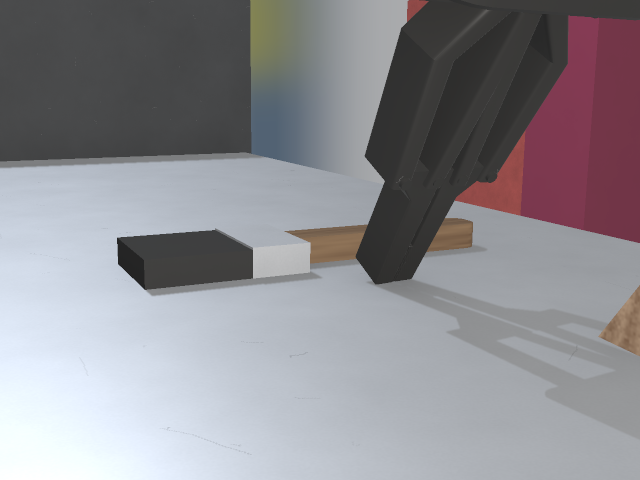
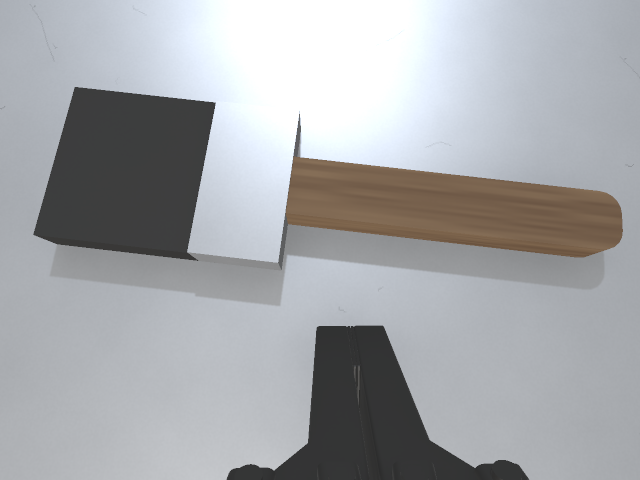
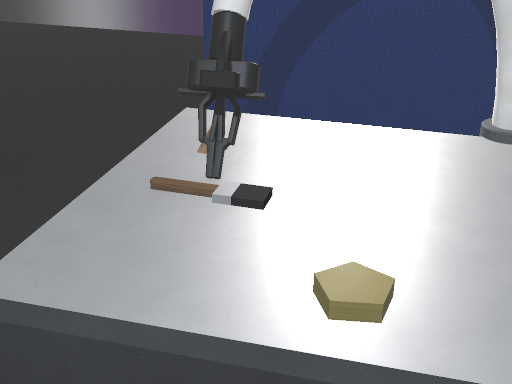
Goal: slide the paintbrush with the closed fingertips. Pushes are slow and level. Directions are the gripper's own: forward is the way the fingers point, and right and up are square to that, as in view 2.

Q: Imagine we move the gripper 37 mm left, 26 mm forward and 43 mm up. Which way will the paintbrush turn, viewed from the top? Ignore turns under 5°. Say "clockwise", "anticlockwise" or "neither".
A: clockwise
